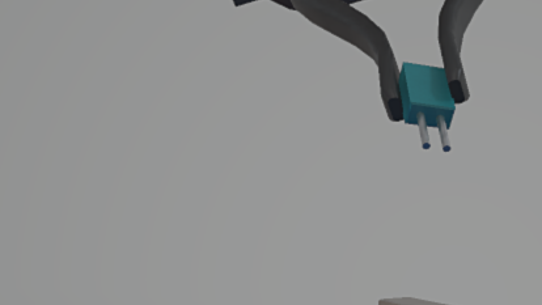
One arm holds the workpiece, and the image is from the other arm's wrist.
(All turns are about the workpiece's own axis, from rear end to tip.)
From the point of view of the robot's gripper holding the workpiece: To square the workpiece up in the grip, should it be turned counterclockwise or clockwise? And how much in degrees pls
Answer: Clockwise, 29°
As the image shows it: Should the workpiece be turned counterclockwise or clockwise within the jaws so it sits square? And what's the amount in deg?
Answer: Counterclockwise, 29°
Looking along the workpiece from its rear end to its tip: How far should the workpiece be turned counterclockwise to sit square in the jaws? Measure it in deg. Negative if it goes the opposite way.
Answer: -29
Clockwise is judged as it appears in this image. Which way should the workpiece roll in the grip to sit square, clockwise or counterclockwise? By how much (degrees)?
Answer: Counterclockwise, 29°
